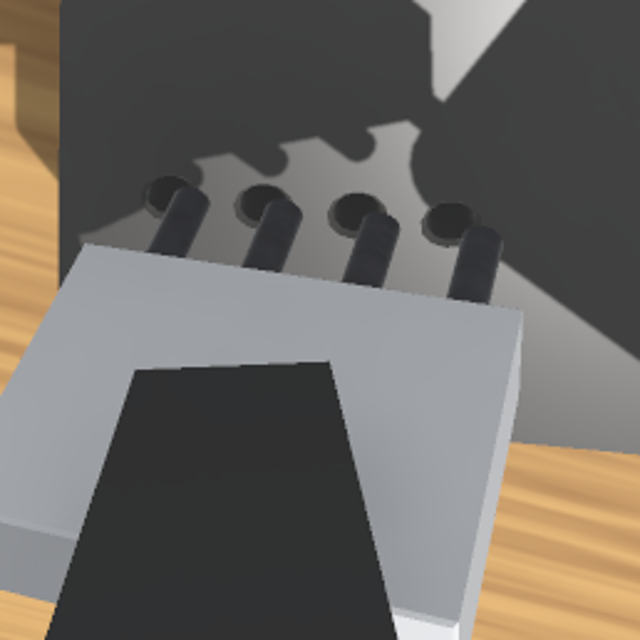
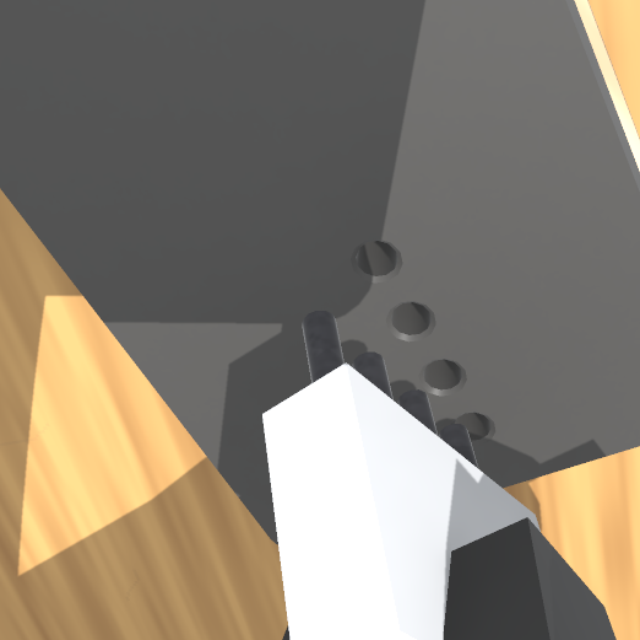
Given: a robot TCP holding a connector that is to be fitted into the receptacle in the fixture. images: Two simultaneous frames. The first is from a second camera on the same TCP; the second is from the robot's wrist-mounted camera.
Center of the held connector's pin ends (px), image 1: (332,219)
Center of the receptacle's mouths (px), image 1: (310,211)
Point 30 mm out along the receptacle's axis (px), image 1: (313,486)
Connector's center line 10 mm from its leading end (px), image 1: (299,308)
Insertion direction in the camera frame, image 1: [0.08, -0.58, 0.81]
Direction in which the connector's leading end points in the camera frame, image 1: [0.33, -0.63, 0.70]
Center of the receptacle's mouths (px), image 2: (427,350)
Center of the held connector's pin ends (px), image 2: (391,381)
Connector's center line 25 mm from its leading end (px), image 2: (442,600)
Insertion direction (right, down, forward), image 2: [0.05, -0.60, 0.80]
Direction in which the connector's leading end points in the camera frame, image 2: [-0.17, -0.72, 0.67]
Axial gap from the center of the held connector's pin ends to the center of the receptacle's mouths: 5.1 mm
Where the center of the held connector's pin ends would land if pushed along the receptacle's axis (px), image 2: (392,351)
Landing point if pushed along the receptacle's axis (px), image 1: (331,181)
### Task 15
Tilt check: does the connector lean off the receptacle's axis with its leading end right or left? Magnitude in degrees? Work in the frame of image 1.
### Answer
Right, 15 degrees
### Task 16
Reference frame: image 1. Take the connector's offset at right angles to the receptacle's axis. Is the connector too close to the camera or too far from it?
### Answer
Too close
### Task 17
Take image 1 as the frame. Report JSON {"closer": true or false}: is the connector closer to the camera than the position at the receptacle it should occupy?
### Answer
{"closer": true}
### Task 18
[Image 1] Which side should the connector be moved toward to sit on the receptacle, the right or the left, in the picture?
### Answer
left
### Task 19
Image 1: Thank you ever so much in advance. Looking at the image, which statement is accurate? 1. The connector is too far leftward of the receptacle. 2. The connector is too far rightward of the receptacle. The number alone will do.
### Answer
2
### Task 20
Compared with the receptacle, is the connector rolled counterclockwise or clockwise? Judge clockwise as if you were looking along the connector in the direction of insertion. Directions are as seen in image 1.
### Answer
Counterclockwise
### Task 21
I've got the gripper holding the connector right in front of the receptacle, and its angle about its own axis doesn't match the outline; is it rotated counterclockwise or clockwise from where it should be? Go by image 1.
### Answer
It's rotated 10° counterclockwise from where it should be.
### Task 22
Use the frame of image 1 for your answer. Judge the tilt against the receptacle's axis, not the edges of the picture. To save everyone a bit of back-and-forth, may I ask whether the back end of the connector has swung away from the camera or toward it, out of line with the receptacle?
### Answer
Away
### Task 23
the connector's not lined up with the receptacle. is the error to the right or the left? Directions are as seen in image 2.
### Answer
to the left
